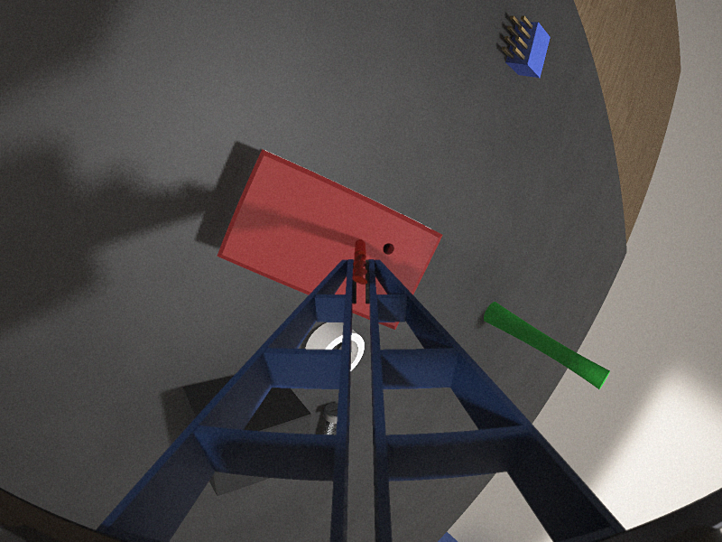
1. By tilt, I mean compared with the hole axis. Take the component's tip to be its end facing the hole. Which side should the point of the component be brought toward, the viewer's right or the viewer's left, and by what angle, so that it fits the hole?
The viewer's left, 9°

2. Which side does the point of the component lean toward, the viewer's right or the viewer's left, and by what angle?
The viewer's right, 9°

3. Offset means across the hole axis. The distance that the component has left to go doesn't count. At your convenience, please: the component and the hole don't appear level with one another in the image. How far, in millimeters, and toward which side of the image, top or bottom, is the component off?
Toward the top, 2.0 mm

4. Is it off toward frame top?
Yes

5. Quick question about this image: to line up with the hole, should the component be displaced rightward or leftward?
It should be displaced rightward.
